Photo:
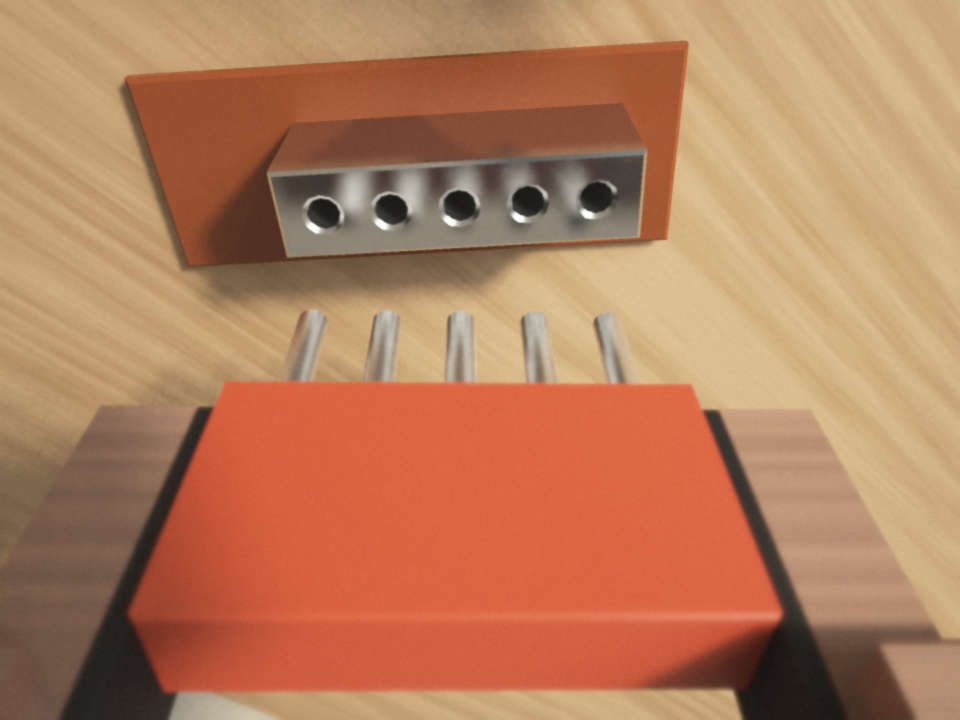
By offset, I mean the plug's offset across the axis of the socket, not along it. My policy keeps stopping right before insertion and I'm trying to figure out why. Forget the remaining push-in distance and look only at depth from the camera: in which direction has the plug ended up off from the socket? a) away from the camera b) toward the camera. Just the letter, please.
a
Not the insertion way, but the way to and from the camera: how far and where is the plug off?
8 mm too far from the camera
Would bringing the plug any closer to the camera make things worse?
No
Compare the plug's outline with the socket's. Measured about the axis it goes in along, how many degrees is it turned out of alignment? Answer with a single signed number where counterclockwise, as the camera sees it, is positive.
-4 degrees
